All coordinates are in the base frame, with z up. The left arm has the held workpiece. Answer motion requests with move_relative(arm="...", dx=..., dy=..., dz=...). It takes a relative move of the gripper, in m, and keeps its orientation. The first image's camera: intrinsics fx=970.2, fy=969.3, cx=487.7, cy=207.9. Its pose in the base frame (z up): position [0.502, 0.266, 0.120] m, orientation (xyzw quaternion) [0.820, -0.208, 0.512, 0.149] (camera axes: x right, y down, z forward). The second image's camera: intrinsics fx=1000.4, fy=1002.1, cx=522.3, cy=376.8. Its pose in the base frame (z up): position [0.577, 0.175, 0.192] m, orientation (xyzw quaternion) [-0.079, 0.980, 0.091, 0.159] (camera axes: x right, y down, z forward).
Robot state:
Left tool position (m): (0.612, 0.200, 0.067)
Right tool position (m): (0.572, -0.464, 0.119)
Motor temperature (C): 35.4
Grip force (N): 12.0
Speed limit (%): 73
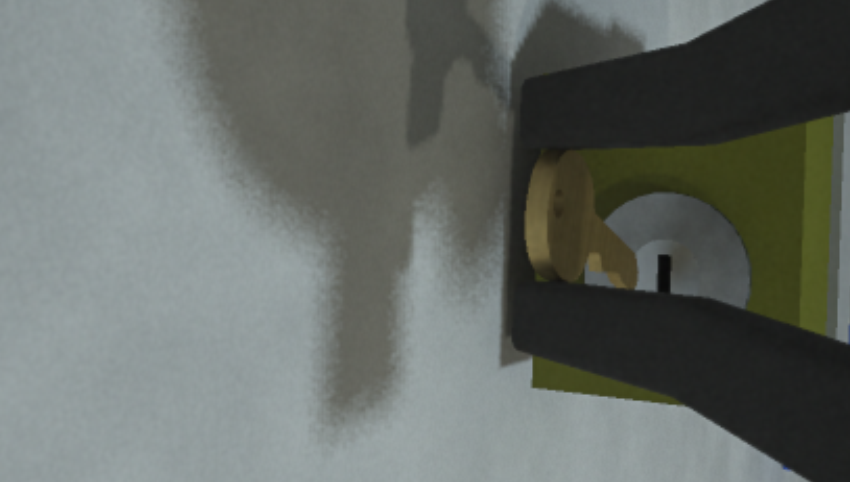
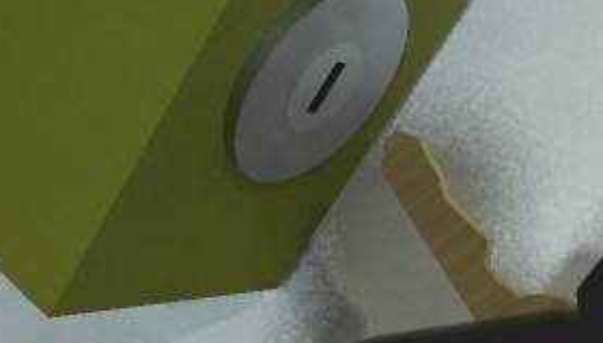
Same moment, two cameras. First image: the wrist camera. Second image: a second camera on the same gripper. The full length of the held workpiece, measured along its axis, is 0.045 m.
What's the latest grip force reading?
12.0 N
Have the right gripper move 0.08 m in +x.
move_relative(arm="right", dx=0.080, dy=0.000, dz=0.000)
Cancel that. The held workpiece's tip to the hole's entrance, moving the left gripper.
move_relative(arm="left", dx=0.009, dy=-0.005, dz=0.003)
